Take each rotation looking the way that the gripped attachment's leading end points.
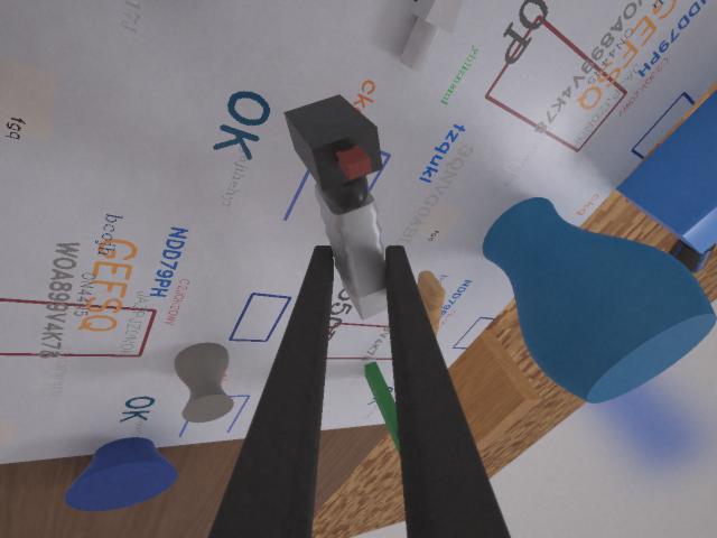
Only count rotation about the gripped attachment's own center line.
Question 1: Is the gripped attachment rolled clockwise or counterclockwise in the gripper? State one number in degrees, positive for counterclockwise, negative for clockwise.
23
